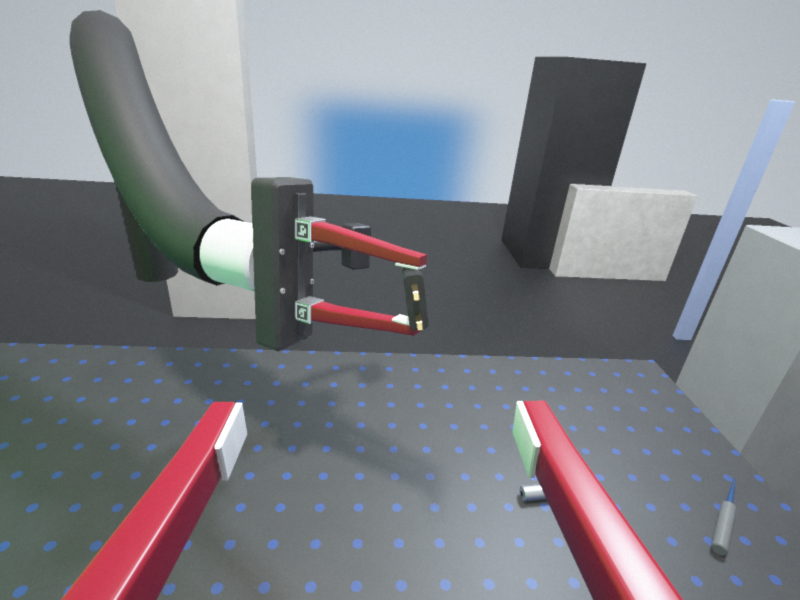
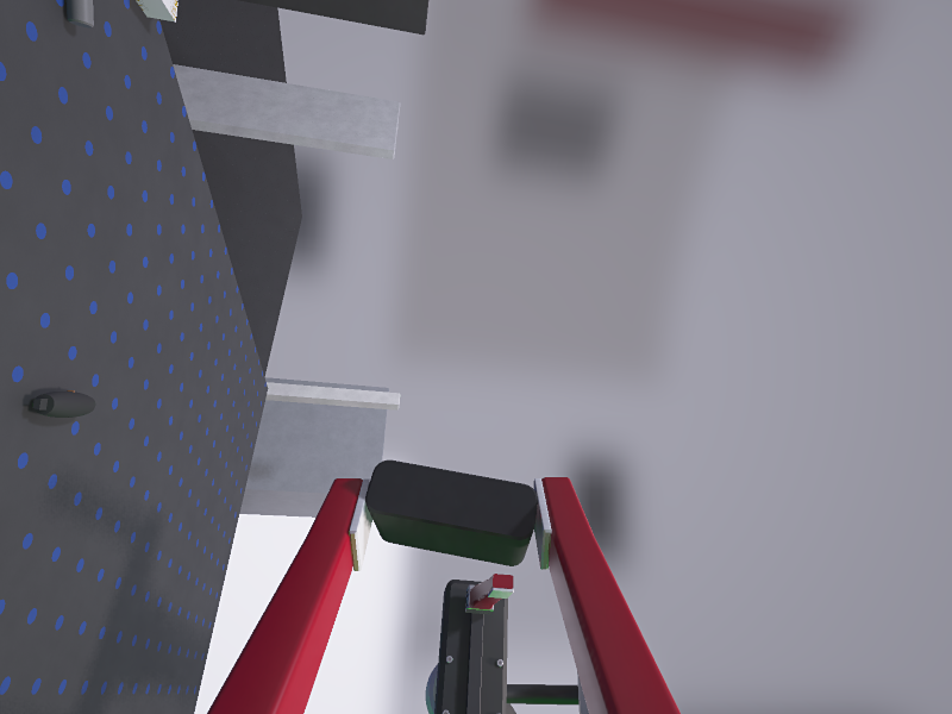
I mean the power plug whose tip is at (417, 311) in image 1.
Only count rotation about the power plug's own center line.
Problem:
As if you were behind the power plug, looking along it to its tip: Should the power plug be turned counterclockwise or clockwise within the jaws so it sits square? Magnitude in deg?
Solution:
counterclockwise, 11 degrees
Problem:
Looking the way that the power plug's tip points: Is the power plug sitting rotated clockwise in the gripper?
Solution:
yes
